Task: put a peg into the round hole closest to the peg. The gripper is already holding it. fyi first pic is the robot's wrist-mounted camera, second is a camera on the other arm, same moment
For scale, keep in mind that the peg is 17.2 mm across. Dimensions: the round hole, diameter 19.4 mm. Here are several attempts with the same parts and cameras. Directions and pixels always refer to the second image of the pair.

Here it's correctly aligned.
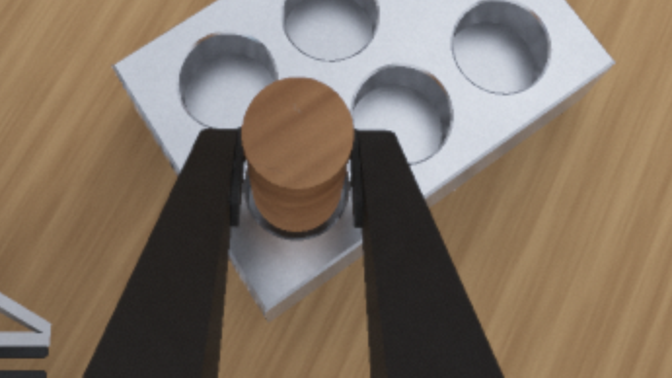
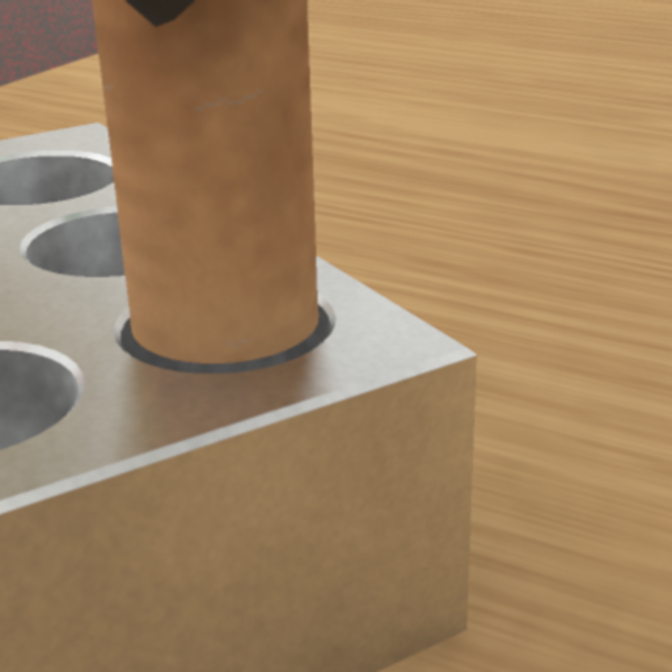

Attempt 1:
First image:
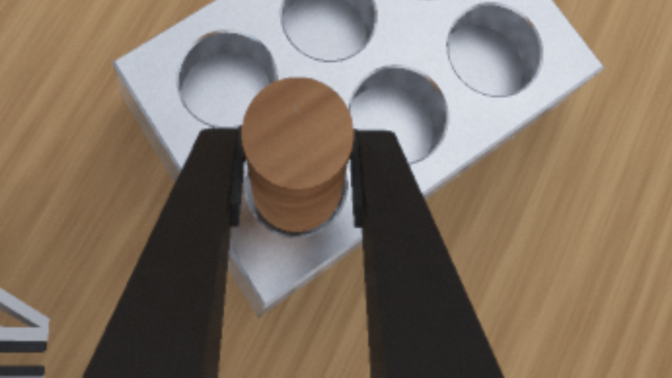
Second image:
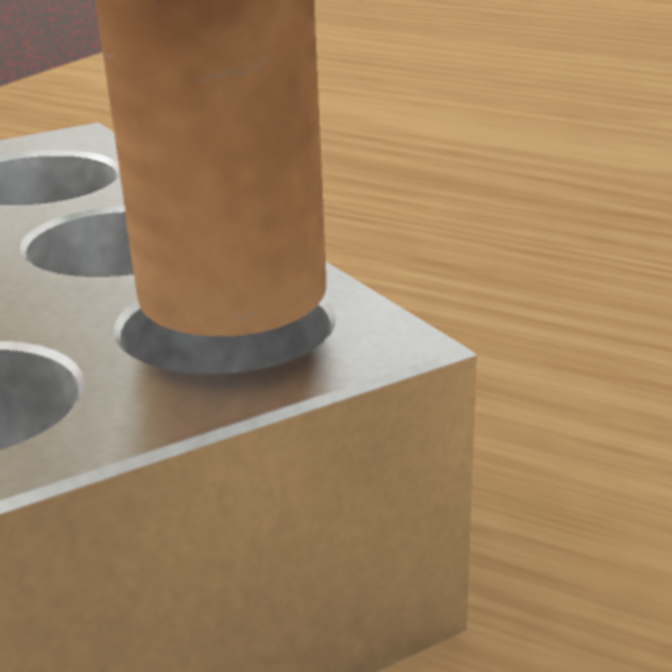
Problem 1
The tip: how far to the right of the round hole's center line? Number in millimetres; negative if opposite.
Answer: 1
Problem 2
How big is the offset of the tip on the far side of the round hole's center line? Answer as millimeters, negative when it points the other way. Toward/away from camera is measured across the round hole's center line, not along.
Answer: 0
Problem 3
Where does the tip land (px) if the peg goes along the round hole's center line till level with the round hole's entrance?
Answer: [235, 321]
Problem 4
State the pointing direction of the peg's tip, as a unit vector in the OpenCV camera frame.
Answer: [0.02, 0.84, 0.55]
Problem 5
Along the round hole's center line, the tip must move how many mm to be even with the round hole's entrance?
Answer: 3 mm
